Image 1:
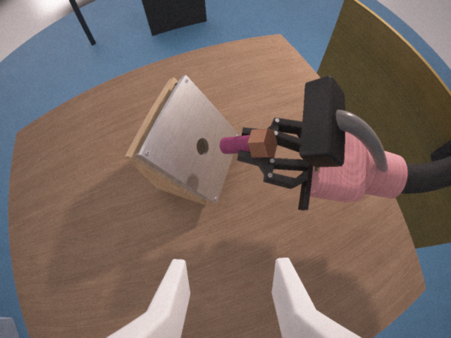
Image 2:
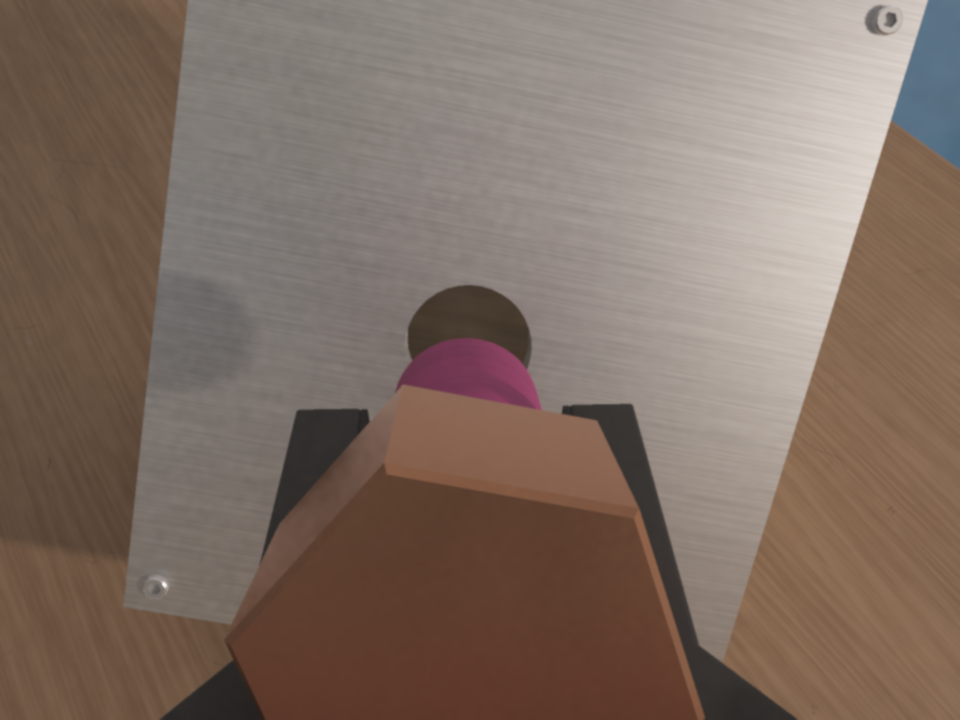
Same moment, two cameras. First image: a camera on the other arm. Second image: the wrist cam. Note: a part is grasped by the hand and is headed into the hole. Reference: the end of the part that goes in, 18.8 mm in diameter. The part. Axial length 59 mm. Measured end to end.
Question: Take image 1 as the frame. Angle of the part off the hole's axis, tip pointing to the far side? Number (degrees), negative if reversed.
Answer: 0

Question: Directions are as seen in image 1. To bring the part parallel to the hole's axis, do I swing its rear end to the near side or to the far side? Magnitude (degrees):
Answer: 0 deg

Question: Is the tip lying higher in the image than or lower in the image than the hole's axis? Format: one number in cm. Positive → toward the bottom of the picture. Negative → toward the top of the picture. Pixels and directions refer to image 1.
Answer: 0.0

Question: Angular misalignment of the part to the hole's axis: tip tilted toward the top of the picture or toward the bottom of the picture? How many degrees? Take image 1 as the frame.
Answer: 0 deg

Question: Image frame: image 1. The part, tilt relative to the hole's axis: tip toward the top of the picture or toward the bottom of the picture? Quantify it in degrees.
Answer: 0 deg

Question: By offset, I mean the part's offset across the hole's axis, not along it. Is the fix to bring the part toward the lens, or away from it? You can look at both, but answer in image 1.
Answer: Away from the lens, 1 mm.

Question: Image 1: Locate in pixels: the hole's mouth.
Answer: (202, 146)

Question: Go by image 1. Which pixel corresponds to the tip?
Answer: (223, 145)

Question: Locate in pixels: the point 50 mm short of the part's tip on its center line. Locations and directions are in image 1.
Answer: (262, 143)

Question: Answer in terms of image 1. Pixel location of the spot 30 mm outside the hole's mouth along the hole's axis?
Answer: (221, 145)

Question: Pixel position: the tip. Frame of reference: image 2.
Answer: (465, 404)

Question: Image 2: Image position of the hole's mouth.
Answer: (468, 347)

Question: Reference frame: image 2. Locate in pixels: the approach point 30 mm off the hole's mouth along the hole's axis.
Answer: (470, 401)

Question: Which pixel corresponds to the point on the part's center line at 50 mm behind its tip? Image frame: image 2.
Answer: (468, 606)

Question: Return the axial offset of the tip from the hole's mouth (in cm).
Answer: 3.4 cm

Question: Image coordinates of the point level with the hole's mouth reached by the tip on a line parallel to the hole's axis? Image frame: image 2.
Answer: (464, 343)

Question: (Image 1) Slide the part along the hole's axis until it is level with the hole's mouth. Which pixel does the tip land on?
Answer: (202, 146)

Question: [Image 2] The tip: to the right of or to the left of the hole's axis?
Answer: left
